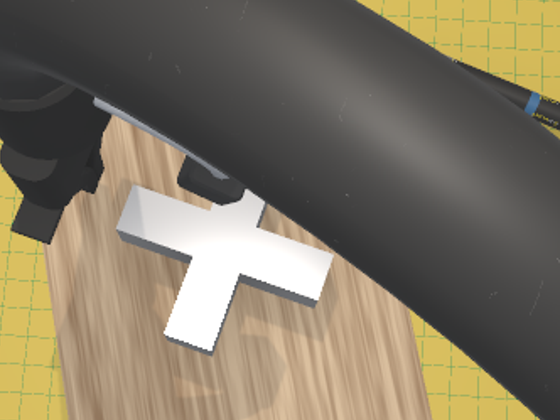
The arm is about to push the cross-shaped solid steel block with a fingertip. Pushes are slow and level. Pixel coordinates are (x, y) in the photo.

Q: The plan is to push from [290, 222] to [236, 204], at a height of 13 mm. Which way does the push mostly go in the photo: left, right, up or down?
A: left

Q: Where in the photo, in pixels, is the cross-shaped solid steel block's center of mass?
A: [224, 247]

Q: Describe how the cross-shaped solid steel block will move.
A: It slides, and turns counterclockwise by about 15° (seen from above).
